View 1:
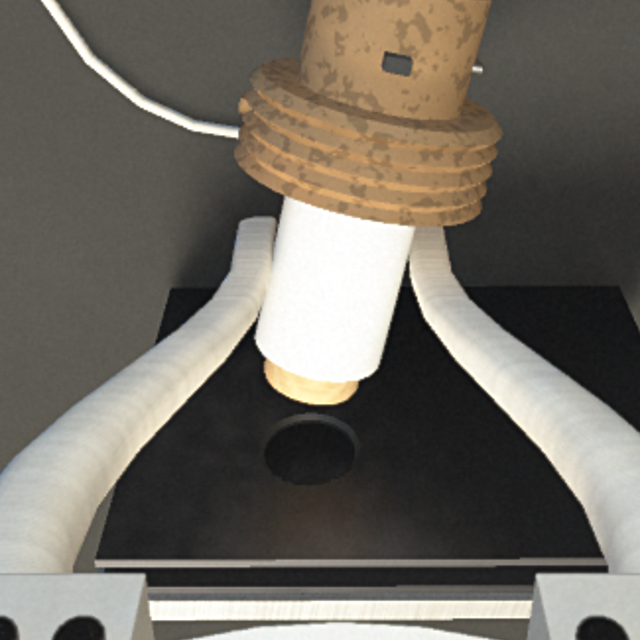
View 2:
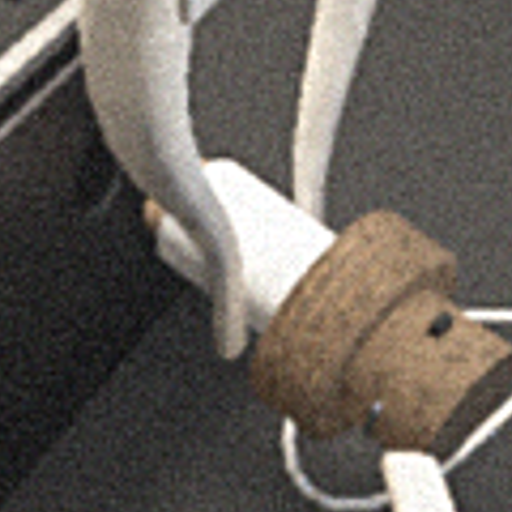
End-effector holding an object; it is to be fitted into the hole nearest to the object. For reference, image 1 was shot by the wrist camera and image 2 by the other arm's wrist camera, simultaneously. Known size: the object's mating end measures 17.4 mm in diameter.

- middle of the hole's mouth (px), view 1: (309, 447)
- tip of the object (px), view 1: (310, 378)
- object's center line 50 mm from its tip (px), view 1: (371, 121)
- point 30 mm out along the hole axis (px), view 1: (305, 322)
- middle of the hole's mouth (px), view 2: (99, 173)
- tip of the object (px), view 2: (174, 194)
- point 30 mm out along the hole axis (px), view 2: (224, 216)
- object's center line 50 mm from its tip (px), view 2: (366, 337)
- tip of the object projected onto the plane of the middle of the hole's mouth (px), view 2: (96, 167)
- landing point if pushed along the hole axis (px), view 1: (312, 454)
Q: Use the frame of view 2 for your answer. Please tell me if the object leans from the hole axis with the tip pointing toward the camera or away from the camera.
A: away
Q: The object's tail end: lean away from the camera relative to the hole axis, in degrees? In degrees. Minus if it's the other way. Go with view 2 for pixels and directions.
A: -3
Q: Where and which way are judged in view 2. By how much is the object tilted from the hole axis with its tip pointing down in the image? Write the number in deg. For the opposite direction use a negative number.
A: -15
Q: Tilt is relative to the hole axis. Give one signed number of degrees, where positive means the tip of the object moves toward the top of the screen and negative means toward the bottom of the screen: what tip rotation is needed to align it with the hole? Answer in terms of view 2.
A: -15
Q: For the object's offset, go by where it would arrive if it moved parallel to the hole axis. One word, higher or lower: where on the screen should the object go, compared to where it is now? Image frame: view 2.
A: lower
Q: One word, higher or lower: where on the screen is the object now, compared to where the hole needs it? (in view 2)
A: higher
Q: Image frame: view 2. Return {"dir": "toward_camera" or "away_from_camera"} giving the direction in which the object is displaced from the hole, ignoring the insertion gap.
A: {"dir": "toward_camera"}
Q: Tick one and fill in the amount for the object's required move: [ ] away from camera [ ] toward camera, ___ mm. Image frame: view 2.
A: Away from camera, 1.8 mm
